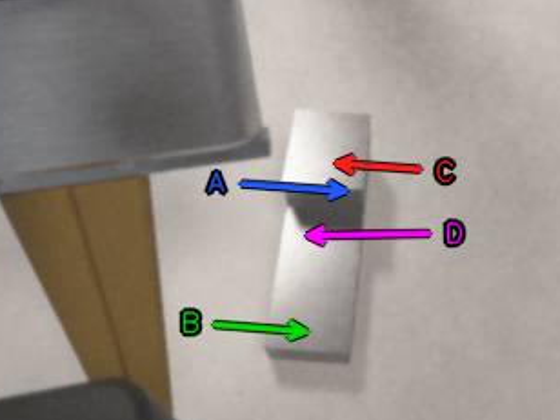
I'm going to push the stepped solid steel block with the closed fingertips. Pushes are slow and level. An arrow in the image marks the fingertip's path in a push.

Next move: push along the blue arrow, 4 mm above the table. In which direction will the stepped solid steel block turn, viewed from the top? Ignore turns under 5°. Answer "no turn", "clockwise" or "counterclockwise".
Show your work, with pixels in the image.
The push goes from (242, 183) to (344, 191).
In the image, it goes mostly right.
The center of mass is at (325, 215). Projected to the push's height, it's at (326, 225).
The push's line passes above the center of mass.
Pushing right, above the center of mass, turns it clockwise.
Answer: clockwise
